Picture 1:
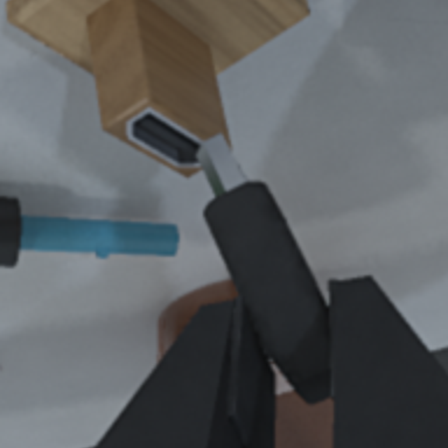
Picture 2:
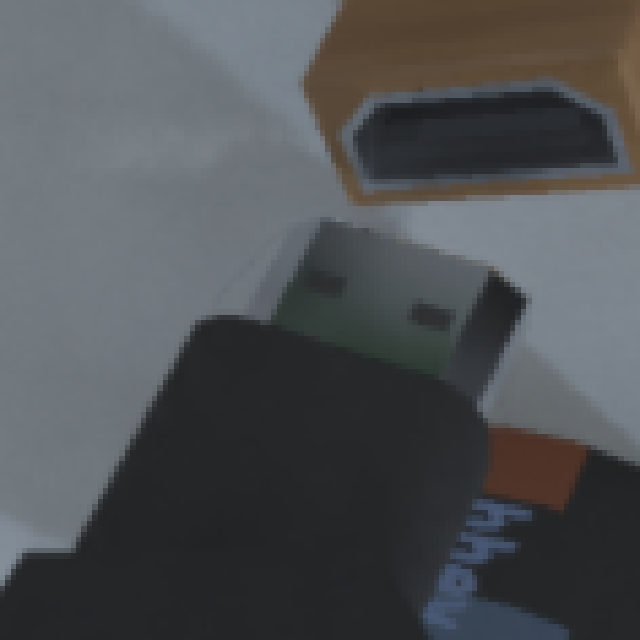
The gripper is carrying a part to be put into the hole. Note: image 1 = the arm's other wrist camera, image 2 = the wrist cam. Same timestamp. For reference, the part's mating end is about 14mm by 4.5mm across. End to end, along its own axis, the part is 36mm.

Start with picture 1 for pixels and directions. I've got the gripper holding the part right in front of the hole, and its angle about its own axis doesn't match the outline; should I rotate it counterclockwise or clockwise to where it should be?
Rotate it 20° counterclockwise.

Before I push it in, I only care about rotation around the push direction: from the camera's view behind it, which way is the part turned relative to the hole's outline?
Clockwise

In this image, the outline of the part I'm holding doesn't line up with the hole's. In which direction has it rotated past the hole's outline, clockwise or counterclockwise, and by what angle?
Clockwise, 20°.

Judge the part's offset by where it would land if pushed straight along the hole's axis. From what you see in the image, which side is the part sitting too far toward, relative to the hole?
The right

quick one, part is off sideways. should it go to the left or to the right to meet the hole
to the left

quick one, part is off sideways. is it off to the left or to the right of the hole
to the right

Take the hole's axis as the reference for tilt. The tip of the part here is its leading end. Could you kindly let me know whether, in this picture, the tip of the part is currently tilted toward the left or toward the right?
The tip is tilted toward the left.

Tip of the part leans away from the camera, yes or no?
No

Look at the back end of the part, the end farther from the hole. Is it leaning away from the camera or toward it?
Away

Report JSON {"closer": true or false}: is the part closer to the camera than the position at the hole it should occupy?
{"closer": false}
